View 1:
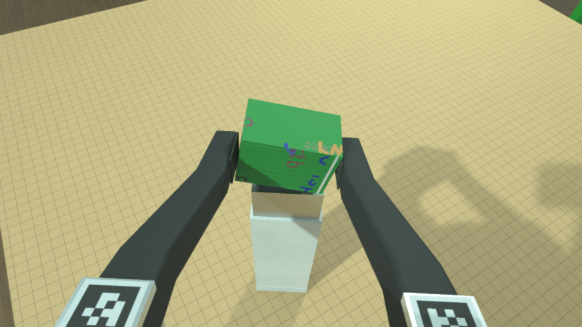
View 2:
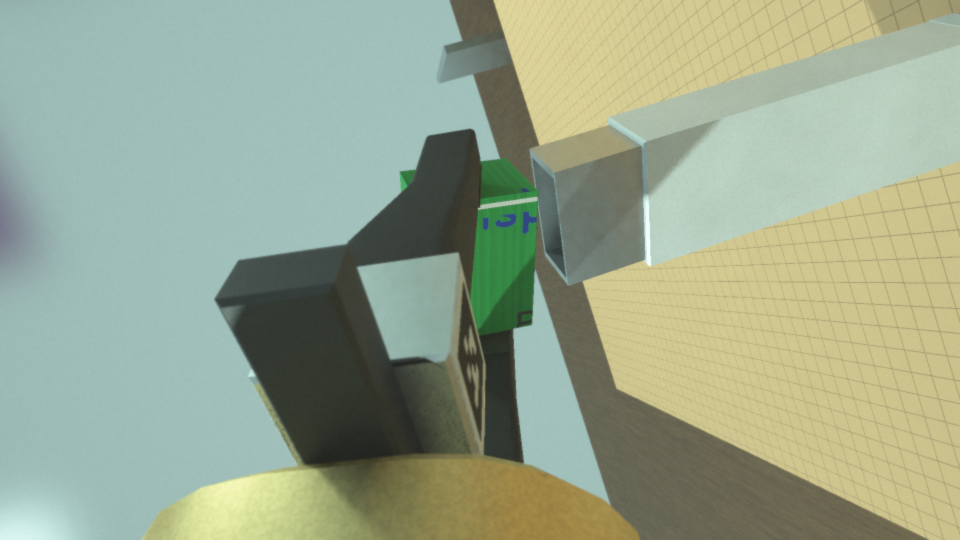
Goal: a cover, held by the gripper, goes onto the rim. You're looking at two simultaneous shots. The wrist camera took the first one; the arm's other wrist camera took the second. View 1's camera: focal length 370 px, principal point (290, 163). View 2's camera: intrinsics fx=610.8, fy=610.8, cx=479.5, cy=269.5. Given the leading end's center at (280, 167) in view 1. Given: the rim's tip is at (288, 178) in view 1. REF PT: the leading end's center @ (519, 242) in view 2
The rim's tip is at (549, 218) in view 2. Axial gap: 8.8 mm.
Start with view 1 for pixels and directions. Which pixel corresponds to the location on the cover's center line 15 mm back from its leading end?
(287, 147)
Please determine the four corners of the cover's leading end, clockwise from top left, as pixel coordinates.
(240, 141), (321, 155), (321, 194), (234, 181)
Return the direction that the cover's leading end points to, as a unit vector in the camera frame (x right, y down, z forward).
[-0.22, 0.57, 0.79]
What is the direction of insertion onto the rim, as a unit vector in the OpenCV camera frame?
[-0.04, 0.60, 0.80]
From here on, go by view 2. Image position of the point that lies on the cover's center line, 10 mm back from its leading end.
(483, 248)
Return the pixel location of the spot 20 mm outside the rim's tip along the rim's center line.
(476, 241)
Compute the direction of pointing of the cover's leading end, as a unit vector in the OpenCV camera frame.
[0.95, -0.17, 0.26]
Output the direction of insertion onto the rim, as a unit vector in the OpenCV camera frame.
[0.94, -0.31, 0.14]
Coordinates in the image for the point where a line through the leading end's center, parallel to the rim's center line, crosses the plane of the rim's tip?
(551, 231)
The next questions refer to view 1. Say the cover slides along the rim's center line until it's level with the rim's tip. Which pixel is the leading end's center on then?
(279, 178)
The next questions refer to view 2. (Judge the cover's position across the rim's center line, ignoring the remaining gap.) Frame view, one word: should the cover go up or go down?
up
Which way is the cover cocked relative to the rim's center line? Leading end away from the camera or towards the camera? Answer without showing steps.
Away
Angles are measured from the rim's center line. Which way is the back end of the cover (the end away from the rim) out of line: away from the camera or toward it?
Toward it
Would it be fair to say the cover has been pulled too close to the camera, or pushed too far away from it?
pushed
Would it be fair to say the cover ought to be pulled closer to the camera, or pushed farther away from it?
pulled
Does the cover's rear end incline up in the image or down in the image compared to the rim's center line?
Up
